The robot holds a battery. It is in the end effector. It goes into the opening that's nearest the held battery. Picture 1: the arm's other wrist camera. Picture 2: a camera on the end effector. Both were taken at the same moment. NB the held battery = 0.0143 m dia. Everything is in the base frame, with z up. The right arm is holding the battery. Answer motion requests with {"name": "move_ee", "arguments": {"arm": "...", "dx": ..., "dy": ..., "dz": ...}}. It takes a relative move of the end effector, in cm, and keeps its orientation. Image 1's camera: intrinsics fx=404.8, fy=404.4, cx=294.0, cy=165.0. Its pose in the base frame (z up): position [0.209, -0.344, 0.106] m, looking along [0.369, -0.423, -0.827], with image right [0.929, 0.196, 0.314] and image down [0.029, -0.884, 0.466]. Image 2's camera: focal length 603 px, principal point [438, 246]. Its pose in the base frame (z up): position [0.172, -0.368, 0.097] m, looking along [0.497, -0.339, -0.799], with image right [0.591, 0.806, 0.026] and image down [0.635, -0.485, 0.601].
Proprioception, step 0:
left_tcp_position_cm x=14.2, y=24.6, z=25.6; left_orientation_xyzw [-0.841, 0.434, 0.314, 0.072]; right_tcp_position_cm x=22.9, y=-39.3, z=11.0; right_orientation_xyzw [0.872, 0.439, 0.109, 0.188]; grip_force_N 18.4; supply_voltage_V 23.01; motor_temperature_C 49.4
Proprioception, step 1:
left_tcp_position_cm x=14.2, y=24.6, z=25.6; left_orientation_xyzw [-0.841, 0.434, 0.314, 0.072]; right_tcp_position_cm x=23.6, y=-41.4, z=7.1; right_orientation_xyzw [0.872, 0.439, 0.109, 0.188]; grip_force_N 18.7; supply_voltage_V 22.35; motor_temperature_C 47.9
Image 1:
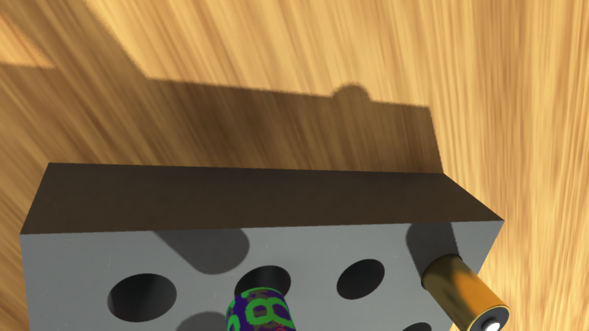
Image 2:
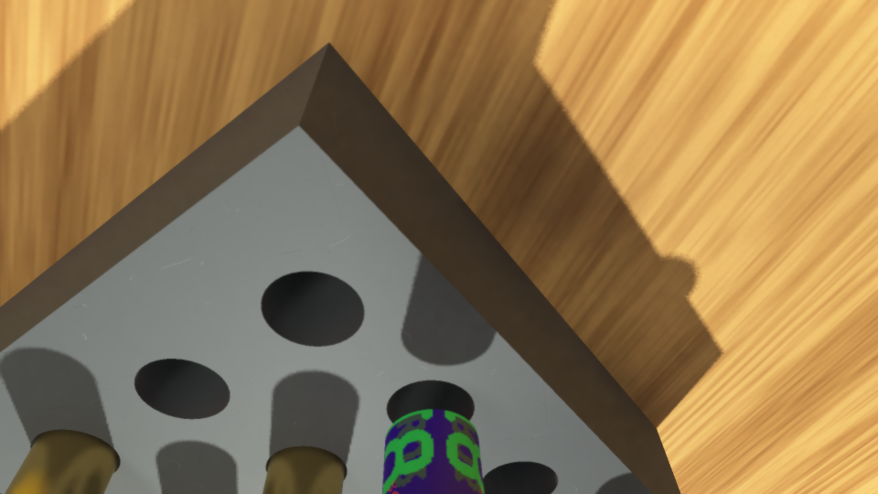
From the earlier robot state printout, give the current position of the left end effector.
x=14.2, y=24.6, z=25.6
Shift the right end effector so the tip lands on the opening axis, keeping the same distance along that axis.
{"name": "move_ee", "arguments": {"arm": "right", "dx": 0.5, "dy": -0.4, "dz": 0.0}}
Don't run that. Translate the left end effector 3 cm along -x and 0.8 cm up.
{"name": "move_ee", "arguments": {"arm": "left", "dx": -3.0, "dy": 0.0, "dz": 0.8}}
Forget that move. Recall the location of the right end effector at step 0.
x=22.9, y=-39.3, z=11.0
